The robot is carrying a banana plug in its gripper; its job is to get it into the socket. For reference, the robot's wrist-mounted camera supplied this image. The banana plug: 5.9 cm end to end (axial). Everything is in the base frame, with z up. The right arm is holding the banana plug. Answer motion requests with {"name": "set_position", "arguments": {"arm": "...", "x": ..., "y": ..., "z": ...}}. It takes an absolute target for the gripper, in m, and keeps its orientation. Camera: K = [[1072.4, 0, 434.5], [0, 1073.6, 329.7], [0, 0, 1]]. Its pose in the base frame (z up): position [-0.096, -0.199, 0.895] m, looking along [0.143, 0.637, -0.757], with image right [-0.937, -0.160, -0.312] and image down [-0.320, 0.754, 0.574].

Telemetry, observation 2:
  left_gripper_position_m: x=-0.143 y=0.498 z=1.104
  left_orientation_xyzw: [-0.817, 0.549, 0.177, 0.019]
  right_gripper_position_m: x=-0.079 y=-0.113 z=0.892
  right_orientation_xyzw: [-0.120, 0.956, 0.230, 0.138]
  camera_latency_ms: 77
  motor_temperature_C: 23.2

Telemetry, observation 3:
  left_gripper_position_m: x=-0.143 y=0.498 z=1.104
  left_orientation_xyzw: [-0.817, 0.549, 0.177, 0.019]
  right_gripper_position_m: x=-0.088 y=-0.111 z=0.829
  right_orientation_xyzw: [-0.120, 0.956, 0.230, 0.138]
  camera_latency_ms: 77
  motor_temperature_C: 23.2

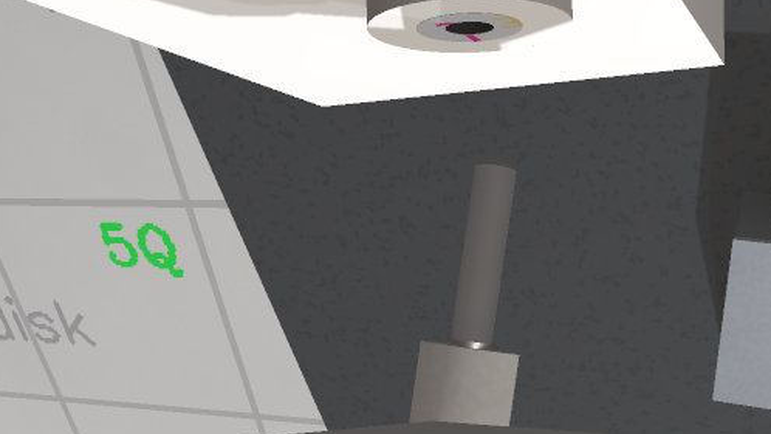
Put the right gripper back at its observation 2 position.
{"name": "set_position", "arguments": {"arm": "right", "x": -0.079, "y": -0.113, "z": 0.892}}
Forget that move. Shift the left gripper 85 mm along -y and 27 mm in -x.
{"name": "set_position", "arguments": {"arm": "left", "x": -0.170, "y": 0.413, "z": 1.104}}
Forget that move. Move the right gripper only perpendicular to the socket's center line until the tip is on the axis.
{"name": "set_position", "arguments": {"arm": "right", "x": -0.087, "y": -0.116, "z": 0.836}}
